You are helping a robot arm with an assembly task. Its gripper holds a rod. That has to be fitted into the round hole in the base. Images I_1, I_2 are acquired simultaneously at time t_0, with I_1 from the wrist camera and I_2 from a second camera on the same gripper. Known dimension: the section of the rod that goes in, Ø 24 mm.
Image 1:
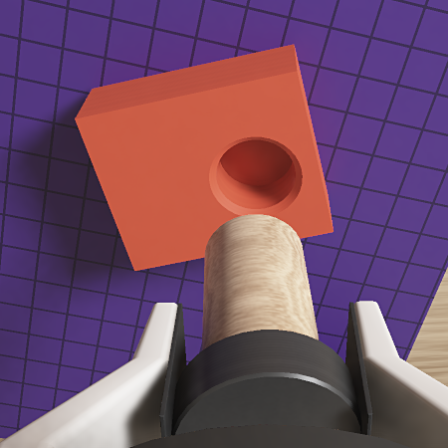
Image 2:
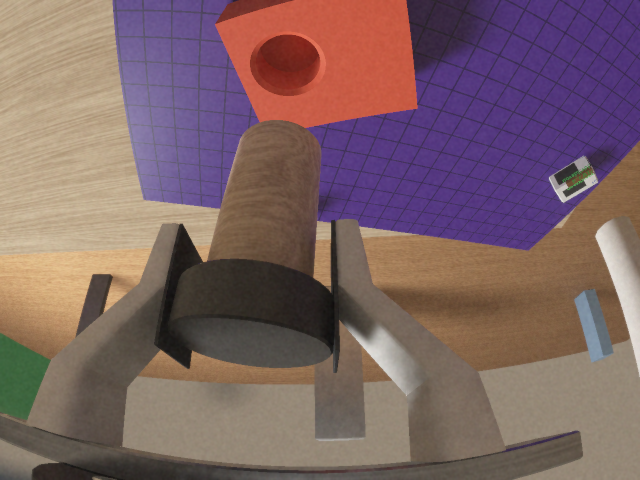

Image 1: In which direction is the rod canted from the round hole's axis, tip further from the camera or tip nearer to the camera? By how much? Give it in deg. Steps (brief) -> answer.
Tip at [254, 255]
30 mm back along its center line: [260, 341]
If it were straight, that would be at [252, 341]
The difference has a component of 0.2 px nearer to the camera
At about 3.7 px/mm, that's 0.2 / 3.7 = 0.1 mm
Its tail end leans asin(0.1 / 30) = 0° that way
Final answer: 0°
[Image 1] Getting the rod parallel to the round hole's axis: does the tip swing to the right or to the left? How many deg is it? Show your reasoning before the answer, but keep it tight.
Tip at [254, 255]
30 mm back along its center line: [260, 341]
If it were straight, that would be at [252, 341]
The difference has a component of 8.3 px to the right
At about 4.84 px/mm, that's 8.3 / 4.84 = 1.7 mm
Its tail end leans asin(1.7 / 30) = 3° that way, so its tip points to the left
Final answer: Right, 3°
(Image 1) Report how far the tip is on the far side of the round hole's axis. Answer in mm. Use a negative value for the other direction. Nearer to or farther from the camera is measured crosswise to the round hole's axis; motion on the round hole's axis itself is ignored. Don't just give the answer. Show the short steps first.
Image 1: tip at [254, 255], round hole at [255, 178]
Image 2: tip at [279, 152], round hole at [287, 65]
Let g be the gap along the axis, d the offset away from image 1's camera, and s the offset to the right in image 1
s ≈ 0.0 mm
In image 1 it looks 18.8 mm out along the axis: 0.5 g + 0.87 d = 18.8
In image 2 it looks 25.1 mm out along the axis: 0.48 g - 0.87 d + 0.13 s = 25.1
Solving: g = 44.8 mm, d = -4.1 mm
Final answer: -4.1
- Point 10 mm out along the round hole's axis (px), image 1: [255, 195]
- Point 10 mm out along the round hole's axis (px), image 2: [286, 78]
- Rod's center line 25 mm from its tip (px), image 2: [267, 222]
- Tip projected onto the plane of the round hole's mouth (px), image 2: [288, 74]
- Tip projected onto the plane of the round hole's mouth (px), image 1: [256, 166]
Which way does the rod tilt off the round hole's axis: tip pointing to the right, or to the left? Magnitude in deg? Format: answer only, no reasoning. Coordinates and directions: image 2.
Right, 3°
